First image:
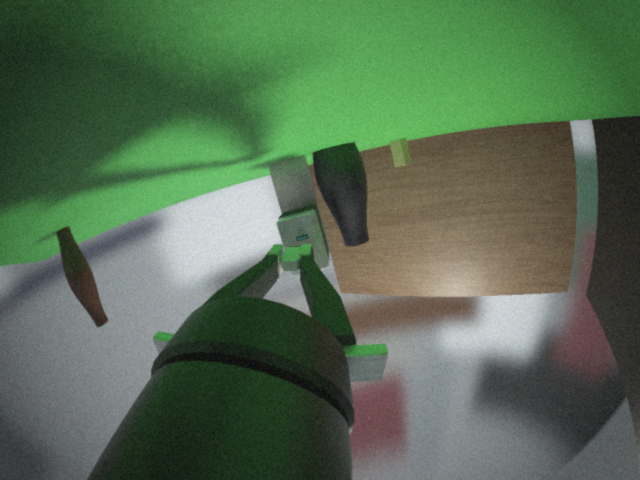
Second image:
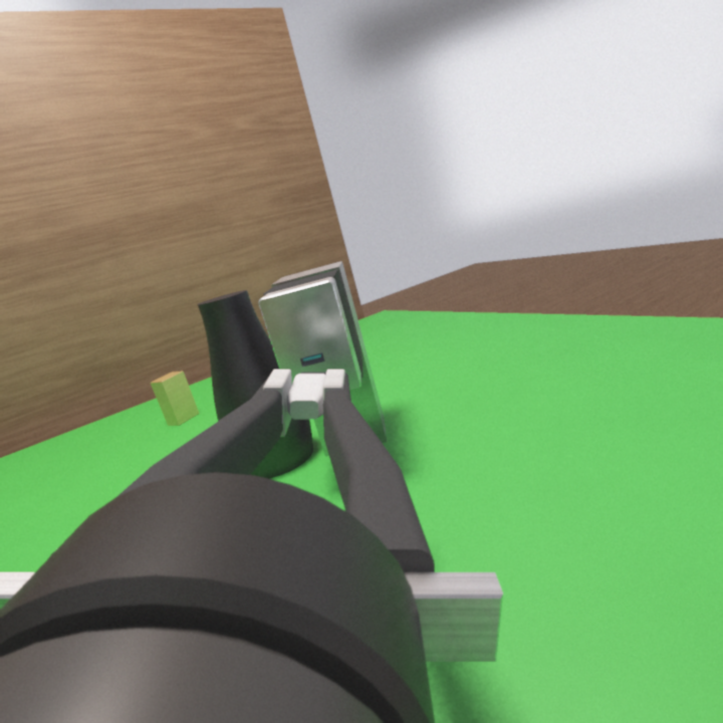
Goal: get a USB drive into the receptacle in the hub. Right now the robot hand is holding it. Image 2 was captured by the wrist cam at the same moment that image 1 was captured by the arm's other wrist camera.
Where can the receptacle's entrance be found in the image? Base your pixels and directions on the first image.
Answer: (302, 237)

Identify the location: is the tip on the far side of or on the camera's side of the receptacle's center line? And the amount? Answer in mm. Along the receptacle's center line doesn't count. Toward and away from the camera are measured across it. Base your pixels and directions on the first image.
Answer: 2.1 mm to the far side

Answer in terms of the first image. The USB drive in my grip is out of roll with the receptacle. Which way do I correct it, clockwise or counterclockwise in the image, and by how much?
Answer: Counterclockwise, by 15°.

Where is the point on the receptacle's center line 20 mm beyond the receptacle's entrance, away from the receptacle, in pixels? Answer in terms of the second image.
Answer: (308, 371)

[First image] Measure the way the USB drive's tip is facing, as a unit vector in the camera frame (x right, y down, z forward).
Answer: [0.00, -0.28, 0.96]

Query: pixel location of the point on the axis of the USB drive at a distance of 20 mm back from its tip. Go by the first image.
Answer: (292, 256)

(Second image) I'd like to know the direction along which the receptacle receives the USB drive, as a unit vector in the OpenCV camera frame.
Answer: [0.00, -0.28, 0.96]

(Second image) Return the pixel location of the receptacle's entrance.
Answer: (312, 360)

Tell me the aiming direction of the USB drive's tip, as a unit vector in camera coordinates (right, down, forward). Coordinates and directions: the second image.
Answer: [0.00, -0.28, 0.96]

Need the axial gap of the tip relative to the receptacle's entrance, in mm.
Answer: 30.8

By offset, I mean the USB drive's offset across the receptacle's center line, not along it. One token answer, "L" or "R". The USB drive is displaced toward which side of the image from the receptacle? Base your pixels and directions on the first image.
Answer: L

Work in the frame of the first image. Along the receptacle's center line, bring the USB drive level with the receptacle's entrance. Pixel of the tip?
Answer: (298, 238)

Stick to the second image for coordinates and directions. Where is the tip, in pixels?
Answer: (314, 376)

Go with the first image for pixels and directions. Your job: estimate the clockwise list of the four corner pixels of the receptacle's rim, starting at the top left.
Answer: (295, 236), (307, 233), (309, 238), (296, 241)

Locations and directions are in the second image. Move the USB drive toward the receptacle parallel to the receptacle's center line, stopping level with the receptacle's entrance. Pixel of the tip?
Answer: (320, 358)

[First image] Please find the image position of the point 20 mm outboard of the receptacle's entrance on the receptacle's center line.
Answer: (300, 243)

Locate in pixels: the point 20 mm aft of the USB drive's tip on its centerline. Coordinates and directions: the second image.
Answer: (310, 391)

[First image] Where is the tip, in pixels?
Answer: (295, 248)

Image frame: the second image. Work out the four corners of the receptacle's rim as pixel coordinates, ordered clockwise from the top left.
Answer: (299, 358), (322, 352), (325, 361), (302, 367)

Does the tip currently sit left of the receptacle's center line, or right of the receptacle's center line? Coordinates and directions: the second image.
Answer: Right

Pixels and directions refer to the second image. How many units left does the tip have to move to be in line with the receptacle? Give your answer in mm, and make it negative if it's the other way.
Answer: 3.5

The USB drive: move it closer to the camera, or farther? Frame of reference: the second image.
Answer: Farther

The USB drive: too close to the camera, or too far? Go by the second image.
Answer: Too close
